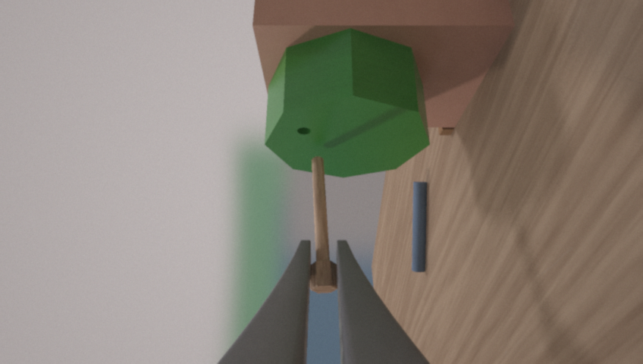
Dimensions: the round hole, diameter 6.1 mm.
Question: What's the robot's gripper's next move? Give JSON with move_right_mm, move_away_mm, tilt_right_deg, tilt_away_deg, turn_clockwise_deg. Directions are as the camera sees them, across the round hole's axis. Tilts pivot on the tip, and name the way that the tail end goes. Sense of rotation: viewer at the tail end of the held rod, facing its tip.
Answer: {"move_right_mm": -6.5, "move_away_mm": -18.6, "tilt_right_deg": -3, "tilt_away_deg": 10, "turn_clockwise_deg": 0}
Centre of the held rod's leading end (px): (317, 158)
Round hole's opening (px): (303, 131)
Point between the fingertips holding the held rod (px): (323, 250)
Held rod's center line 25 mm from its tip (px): (319, 204)
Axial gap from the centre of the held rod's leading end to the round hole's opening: 4.3 mm
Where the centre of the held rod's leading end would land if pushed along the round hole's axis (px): (317, 150)
